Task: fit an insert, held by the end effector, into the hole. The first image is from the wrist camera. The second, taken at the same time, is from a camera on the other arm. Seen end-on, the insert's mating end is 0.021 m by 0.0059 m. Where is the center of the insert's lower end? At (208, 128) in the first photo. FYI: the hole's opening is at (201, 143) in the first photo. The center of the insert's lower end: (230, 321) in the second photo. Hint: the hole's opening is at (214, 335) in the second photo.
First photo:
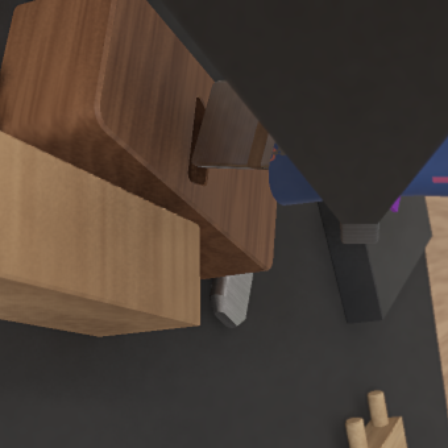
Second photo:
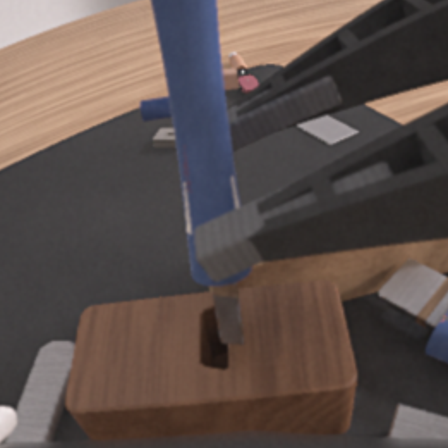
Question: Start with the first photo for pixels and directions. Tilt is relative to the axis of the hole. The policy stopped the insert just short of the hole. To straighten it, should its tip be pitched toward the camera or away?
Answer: Its tip should be pitched toward the camera.
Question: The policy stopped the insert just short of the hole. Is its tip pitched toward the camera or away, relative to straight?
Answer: Its tip is pitched away from the camera.
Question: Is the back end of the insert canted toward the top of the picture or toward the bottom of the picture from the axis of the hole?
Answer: Down
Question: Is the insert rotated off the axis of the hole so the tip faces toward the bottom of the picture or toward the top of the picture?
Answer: Up
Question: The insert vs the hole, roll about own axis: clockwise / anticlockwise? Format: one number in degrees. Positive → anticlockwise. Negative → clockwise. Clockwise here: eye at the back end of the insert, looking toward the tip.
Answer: 3.6
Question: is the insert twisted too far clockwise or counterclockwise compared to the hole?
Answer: counterclockwise
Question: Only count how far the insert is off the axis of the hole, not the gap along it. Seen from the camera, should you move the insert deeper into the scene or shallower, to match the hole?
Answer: Deeper
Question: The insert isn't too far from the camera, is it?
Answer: No, it isn't.
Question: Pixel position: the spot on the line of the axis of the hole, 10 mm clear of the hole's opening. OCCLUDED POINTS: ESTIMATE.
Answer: (239, 136)
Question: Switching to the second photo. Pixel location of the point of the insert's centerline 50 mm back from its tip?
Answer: (203, 134)
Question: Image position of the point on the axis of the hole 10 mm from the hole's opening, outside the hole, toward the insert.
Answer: (208, 311)
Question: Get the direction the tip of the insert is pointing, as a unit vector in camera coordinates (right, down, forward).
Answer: [0.09, 0.80, 0.60]
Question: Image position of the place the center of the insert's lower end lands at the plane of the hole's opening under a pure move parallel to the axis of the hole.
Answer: (232, 333)
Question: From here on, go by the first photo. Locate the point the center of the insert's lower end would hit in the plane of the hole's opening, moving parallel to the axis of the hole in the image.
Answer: (190, 132)
